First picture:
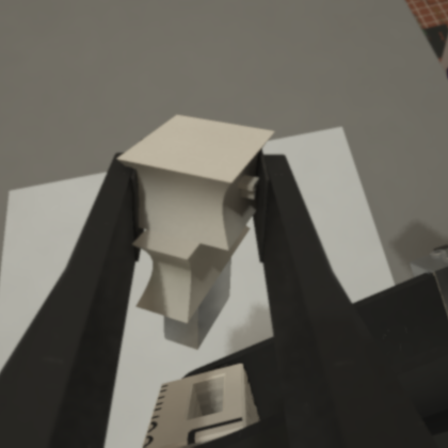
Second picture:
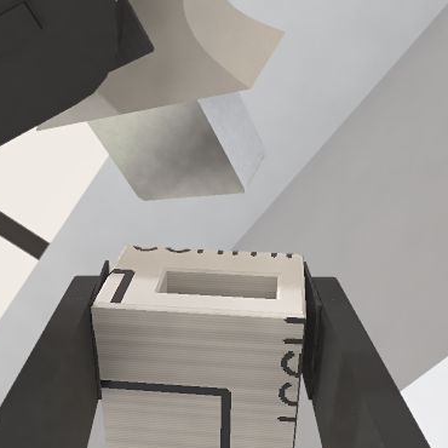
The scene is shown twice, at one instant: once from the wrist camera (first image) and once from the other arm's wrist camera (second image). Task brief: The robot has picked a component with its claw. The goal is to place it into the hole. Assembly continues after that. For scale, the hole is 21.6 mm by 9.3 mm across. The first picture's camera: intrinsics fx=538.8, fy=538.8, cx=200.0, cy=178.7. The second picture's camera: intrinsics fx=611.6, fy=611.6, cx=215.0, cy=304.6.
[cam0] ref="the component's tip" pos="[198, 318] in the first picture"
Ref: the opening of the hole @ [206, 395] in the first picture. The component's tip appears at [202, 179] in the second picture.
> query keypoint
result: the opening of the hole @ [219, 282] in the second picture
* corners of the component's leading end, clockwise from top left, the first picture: [199, 291], [228, 299], [197, 350], [166, 339]
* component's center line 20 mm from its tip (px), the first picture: [199, 255]
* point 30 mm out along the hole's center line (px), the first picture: [174, 287]
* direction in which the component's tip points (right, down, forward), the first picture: [-0.01, 0.89, 0.46]
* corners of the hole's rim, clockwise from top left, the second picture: [166, 268], [277, 274], [277, 297], [157, 291]
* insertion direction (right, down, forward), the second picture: [-0.01, 0.87, 0.50]
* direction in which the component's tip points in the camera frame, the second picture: [0.43, 0.63, 0.64]
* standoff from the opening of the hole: 2.11 cm
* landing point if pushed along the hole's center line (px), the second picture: [202, 292]
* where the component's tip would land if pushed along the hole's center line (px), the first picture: [221, 395]

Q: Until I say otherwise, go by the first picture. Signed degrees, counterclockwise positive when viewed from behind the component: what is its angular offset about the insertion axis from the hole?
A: -24

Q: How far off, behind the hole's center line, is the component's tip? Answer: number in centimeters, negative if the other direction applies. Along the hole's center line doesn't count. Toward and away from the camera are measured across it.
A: -0.32

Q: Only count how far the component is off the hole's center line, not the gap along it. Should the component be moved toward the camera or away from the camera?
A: away from the camera

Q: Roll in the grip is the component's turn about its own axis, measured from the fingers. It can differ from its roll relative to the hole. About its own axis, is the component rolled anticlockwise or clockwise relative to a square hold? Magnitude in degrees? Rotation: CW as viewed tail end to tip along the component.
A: clockwise, 24 degrees

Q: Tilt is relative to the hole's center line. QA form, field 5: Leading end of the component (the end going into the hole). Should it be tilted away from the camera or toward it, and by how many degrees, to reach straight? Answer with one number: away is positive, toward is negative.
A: -28°

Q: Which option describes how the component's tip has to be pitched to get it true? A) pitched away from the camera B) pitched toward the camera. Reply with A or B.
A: B

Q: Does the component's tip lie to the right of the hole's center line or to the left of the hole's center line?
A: right

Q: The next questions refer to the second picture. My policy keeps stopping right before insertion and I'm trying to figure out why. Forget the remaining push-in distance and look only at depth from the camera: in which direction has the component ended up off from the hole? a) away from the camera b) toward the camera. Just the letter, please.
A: b

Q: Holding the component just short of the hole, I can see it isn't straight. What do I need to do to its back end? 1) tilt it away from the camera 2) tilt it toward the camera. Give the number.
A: 1
